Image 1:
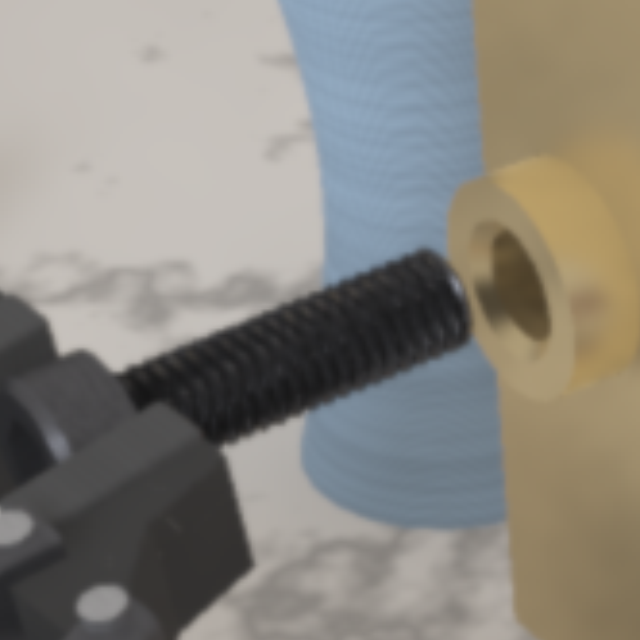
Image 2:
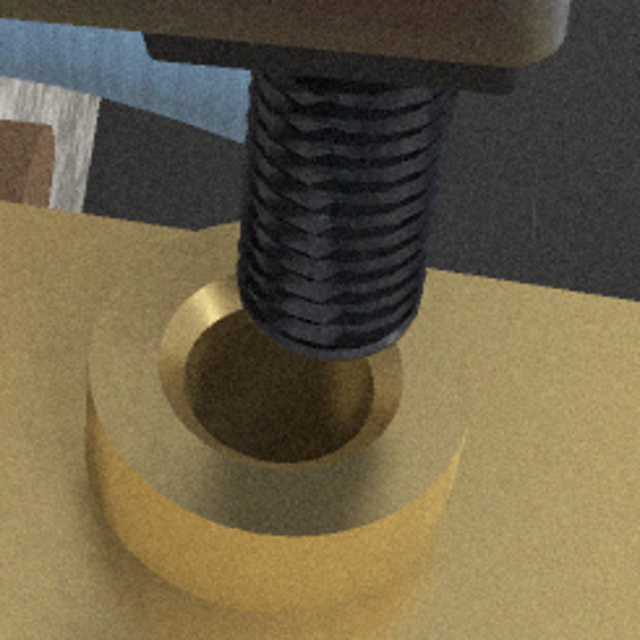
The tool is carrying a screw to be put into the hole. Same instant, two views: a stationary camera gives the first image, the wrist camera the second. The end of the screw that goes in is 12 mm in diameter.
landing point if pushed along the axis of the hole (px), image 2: (314, 369)
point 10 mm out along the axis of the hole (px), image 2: (297, 263)
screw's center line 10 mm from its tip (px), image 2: (342, 181)
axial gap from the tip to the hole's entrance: 8.0 mm

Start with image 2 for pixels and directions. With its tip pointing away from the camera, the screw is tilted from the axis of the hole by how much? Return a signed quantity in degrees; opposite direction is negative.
1
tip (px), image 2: (328, 290)
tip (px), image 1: (444, 297)
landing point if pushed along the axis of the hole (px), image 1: (508, 273)
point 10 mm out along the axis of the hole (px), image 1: (430, 320)
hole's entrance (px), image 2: (281, 364)
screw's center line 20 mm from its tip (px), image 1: (283, 363)
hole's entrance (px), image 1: (509, 291)
